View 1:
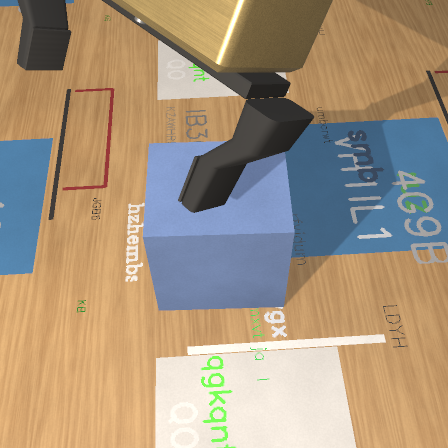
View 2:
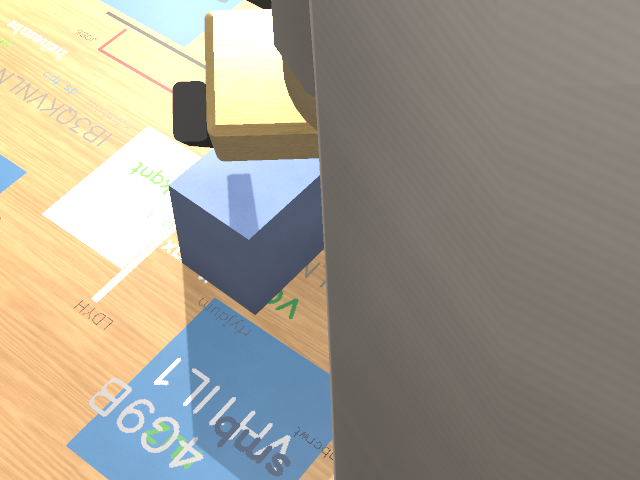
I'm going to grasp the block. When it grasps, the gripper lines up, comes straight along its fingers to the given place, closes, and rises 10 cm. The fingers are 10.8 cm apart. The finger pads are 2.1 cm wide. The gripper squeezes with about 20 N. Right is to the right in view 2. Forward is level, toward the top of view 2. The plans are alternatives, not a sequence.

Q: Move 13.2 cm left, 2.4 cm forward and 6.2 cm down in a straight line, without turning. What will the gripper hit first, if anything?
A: The block

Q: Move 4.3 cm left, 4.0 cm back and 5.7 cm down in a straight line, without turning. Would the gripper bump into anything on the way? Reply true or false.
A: true

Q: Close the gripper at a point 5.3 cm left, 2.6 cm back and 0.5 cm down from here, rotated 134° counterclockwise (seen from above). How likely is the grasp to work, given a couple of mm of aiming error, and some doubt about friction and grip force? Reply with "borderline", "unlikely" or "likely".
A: borderline
